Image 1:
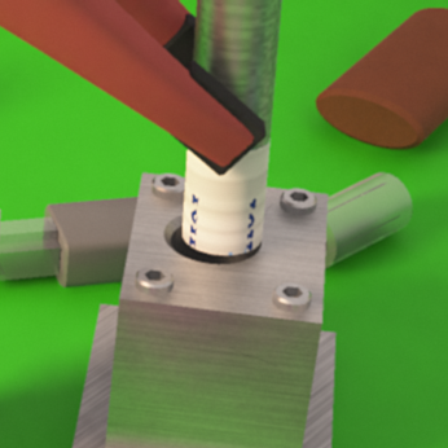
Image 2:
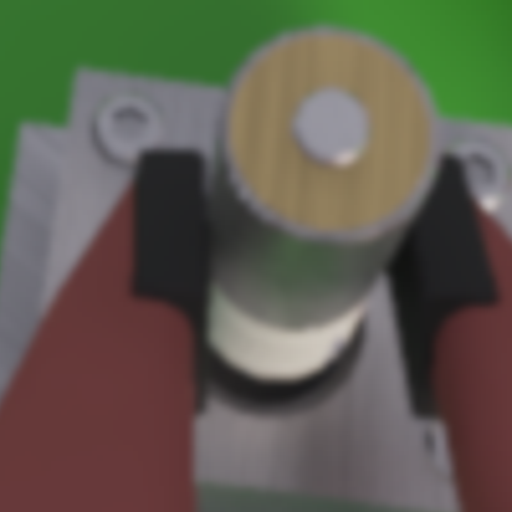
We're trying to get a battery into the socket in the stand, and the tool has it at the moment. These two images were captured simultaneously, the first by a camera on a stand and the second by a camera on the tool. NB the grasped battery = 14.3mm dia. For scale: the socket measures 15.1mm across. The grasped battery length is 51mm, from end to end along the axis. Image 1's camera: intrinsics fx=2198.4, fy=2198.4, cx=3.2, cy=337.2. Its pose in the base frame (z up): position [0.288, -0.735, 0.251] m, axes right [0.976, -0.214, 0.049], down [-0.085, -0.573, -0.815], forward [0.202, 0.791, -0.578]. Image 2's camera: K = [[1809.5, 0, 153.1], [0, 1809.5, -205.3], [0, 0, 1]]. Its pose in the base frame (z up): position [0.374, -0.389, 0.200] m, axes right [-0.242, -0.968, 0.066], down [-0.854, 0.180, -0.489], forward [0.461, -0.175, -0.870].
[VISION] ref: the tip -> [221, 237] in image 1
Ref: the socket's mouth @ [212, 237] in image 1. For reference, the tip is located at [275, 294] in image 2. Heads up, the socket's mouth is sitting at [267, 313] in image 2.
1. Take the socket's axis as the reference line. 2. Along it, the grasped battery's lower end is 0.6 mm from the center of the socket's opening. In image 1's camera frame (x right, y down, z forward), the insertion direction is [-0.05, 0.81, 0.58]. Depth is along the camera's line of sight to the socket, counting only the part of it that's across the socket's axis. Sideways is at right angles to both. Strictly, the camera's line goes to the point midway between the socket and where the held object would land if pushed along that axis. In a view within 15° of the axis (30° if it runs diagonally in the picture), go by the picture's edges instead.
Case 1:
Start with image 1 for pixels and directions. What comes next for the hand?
Tilt the battery's rear end 3° right and 3° closer to the camera, pivoting on its tip. Shift the battery 1.6 mm left and 0.5 mm farther from the camera. Then slide it straight in.
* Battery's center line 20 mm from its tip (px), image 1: [229, 137]
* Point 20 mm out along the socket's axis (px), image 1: [224, 141]
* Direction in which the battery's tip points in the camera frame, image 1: [-0.01, 0.85, 0.53]
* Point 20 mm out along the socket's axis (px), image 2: [298, 253]
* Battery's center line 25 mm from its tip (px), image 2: [298, 225]
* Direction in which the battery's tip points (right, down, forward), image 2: [-0.01, 0.46, 0.89]
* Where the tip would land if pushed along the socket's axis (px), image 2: [275, 296]
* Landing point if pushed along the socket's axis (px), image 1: [221, 240]
